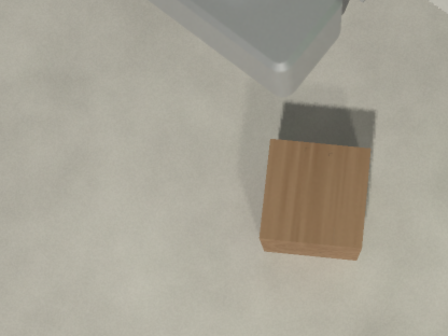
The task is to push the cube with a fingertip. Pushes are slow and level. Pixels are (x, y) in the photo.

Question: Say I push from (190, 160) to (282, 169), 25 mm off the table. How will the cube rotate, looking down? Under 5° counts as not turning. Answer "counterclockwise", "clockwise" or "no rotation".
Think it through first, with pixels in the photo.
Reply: In the photo, it goes mostly right.
The center of mass is at (315, 202).
The push's line passes above the center of mass.
Pushing right, above the center of mass, turns it clockwise.
Answer: clockwise
